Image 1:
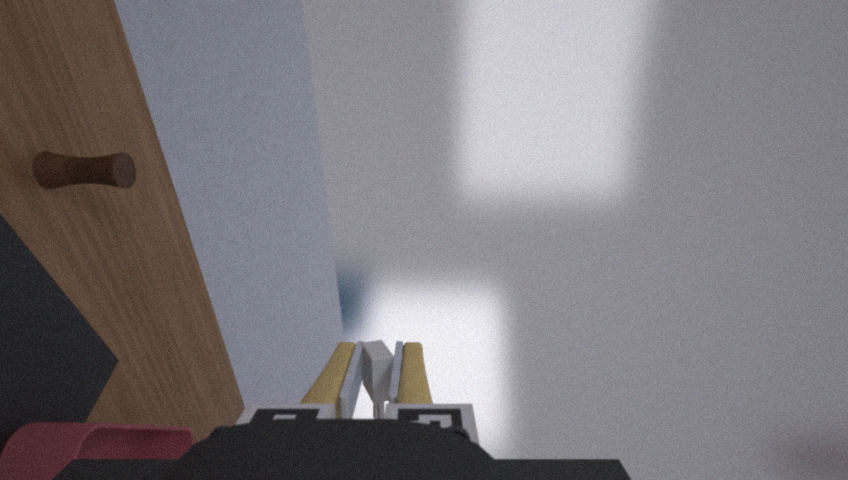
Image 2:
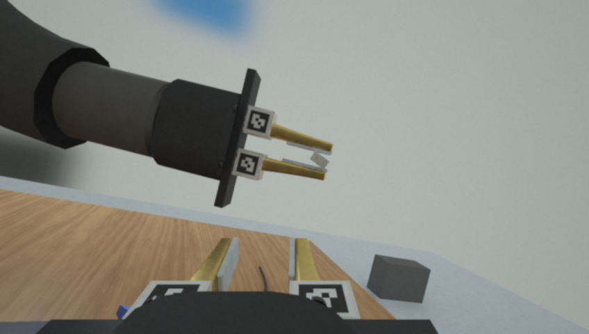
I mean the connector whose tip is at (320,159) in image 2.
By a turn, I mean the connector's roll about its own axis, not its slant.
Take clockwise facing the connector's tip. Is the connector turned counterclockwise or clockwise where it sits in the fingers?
clockwise
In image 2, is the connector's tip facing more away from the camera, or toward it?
toward
